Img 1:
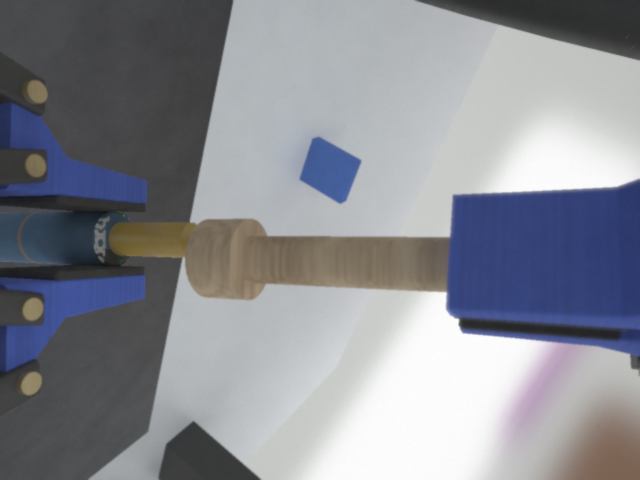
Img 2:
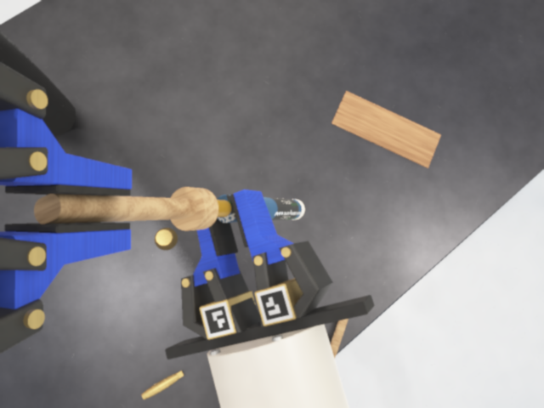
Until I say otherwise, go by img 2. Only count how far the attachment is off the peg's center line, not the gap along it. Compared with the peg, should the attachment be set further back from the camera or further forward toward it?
Further back
